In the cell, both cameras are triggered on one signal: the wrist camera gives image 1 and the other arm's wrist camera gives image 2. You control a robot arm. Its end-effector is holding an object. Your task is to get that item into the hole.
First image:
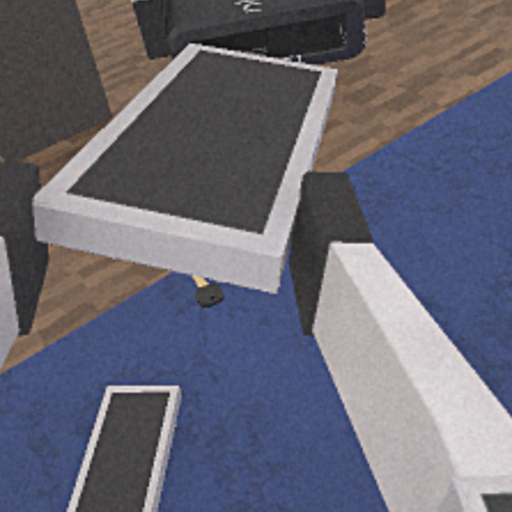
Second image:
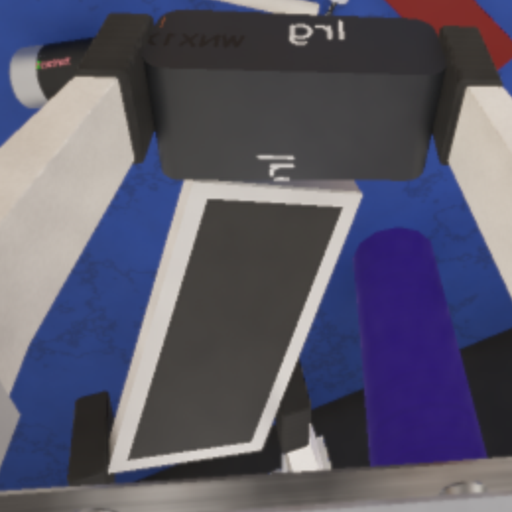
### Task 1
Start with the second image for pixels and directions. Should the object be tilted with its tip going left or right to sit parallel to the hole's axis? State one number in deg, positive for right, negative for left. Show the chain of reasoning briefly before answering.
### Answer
Tip at (280, 177)
50 mm back along its center line: (231, 320)
If it were straight, that would be at (280, 286)
The difference has a component of 45.7 px left
At about 3.32 px/mm, that's 45.7 / 3.32 = 13.8 mm
Its back end leans asin(13.8 / 50) = 16° that way, so its tip points right
Answer: -16

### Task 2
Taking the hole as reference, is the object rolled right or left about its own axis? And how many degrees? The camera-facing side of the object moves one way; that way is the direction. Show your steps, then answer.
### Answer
Across its tip, its midline runs from (194, 169) to (355, 183)
Matched to the hole, that would run from (194, 157) to (360, 195)
So it's rolled about 14° right
Answer: Right, 14°

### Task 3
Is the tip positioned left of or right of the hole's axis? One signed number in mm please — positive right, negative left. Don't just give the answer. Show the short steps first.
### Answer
Tip at (280, 177), hole at (297, 149)
Gap along the axis ≈ 11.5 mm
Pushed straight in, it lands at (281, 146)
Its miss has a component of 16.7 px left
Scale that way ≈ 3.92 px/mm
Offset = 16.7 / 3.92 = 4.3 mm
Answer: -4.3

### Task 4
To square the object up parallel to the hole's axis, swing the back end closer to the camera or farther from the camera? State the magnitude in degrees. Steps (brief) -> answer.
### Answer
Tip at (280, 177)
50 mm back along its center line: (231, 320)
If it were straight, that would be at (280, 286)
The difference has a component of 38.1 px closer to the camera
At about 3.02 px/mm, that's 38.1 / 3.02 = 12.6 mm
Its back end leans asin(12.6 / 50) = 15° that way, so its tip points farther from the camera
Answer: Farther, 15°

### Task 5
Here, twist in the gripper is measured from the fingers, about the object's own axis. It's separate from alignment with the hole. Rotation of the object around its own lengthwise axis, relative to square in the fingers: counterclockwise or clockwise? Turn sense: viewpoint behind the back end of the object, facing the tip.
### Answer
Clockwise

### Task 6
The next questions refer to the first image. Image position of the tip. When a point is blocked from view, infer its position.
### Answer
(261, 69)

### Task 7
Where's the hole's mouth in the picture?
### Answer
(270, 45)

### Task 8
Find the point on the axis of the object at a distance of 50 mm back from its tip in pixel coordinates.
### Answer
(223, 132)

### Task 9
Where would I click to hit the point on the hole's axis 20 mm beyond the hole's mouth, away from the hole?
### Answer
(278, 78)

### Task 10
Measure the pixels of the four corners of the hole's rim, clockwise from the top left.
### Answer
(191, 43), (344, 15), (346, 47), (198, 74)

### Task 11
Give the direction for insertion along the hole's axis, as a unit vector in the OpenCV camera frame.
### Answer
[-0.11, -0.68, 0.72]

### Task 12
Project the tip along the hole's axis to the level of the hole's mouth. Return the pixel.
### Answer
(257, 51)

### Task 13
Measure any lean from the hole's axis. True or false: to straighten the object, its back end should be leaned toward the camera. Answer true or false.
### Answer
false

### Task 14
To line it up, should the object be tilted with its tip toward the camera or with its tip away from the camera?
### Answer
Tilt it 17° with its tip toward the camera.

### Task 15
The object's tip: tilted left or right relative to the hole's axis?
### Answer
Right
